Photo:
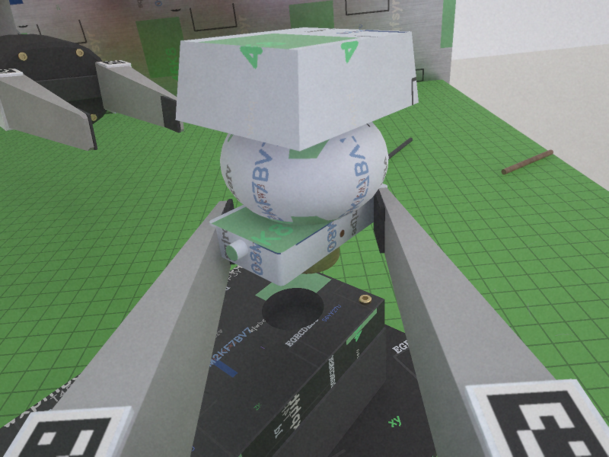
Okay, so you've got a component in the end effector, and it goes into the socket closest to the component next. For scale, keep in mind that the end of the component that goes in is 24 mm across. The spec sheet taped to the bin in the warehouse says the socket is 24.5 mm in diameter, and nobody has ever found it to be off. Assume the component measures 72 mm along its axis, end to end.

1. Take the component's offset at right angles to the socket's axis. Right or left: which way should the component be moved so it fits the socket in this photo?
left
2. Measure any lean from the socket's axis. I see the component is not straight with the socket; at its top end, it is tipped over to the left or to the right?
It is tipped to the right.
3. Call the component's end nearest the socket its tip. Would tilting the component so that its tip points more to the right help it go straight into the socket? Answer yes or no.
yes
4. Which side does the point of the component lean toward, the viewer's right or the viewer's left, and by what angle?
The viewer's left, 4°
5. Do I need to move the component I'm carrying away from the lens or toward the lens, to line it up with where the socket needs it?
I need to move it away from the lens.
